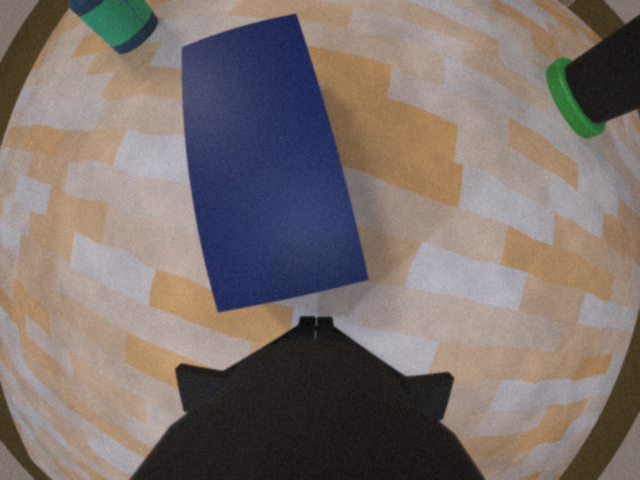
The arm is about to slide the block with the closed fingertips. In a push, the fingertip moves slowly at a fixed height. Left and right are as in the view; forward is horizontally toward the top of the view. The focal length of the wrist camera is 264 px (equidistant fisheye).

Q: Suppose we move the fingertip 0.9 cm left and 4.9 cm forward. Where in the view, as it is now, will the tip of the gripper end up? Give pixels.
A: [299, 244]

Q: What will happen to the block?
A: It slides along with almost no turn.
